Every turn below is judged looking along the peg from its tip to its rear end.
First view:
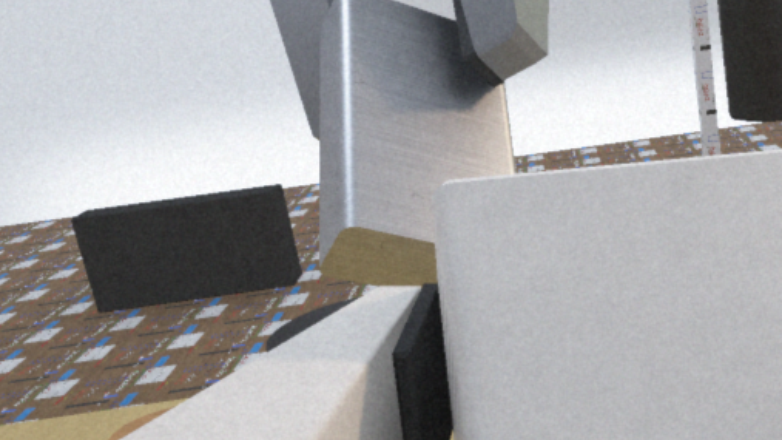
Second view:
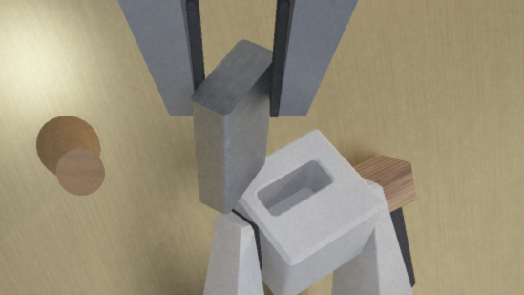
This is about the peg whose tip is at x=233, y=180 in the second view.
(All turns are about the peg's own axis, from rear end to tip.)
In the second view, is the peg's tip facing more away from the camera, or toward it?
Away
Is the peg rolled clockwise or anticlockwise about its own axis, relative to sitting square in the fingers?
Anticlockwise
